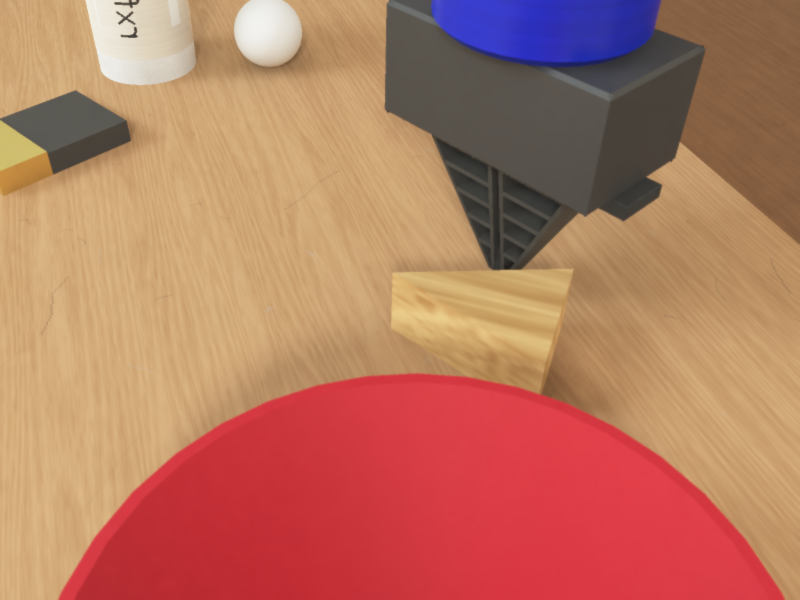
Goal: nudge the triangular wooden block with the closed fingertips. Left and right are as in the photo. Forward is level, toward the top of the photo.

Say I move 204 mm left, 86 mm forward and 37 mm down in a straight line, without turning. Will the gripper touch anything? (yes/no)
yes
